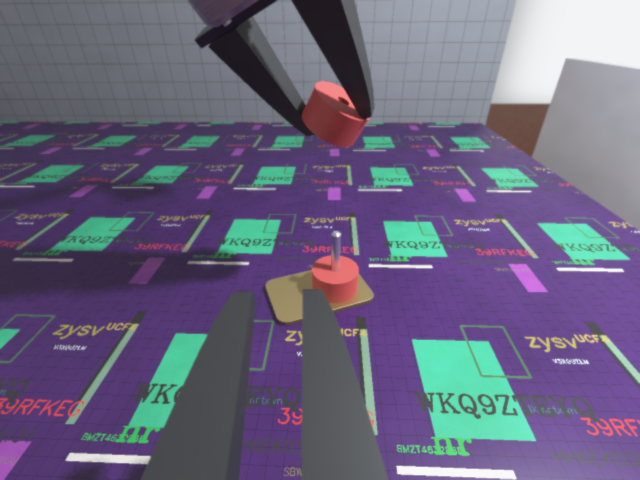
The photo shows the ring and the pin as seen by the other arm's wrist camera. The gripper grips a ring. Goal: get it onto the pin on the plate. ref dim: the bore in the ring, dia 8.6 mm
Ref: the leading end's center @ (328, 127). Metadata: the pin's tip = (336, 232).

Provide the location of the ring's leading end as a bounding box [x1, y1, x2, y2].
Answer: [301, 109, 354, 147]

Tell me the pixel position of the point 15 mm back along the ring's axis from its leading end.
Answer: (339, 108)

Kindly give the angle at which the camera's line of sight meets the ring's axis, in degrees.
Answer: 66

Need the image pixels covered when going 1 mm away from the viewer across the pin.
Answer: 0.6

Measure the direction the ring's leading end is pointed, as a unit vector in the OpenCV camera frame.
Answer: [-0.45, 0.62, 0.65]

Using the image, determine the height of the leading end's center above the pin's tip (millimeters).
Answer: 81

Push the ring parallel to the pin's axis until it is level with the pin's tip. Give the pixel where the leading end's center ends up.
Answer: (327, 230)

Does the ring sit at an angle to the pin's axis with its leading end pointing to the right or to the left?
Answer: left

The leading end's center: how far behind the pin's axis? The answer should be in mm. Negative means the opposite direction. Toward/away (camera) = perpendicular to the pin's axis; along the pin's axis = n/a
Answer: 2

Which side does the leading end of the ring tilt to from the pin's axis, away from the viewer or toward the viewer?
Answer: away
